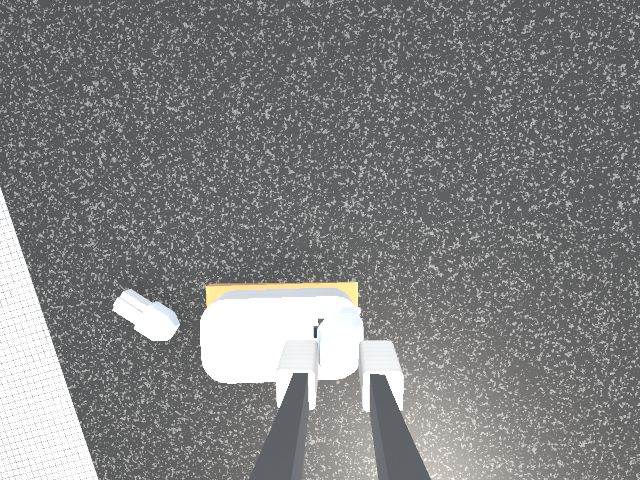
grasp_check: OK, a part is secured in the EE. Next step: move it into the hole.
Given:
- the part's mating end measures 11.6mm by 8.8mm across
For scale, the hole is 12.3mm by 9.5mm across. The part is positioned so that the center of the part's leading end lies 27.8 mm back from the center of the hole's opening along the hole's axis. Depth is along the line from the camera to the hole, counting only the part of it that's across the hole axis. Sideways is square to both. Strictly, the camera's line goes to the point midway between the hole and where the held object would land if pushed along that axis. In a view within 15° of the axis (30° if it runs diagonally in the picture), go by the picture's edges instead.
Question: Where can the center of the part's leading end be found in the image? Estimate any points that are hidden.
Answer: (352, 321)
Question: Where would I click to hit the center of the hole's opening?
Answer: (326, 331)
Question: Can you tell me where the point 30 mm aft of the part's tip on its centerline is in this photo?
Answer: (334, 352)
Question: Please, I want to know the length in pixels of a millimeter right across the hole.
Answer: 2.2
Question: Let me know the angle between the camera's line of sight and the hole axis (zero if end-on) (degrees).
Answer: 18 deg
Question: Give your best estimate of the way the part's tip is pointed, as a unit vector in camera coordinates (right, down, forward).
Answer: [0.28, -0.09, 0.96]
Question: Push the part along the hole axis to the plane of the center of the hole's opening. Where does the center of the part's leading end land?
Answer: (342, 304)
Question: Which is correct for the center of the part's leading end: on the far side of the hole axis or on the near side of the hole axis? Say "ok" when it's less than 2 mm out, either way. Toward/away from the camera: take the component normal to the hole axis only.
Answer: Near side
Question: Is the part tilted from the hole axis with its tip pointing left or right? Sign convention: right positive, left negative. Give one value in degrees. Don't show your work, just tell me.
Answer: +18
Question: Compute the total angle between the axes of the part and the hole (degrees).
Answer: 18 deg
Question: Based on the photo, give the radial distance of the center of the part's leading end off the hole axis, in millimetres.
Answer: 14.6 mm
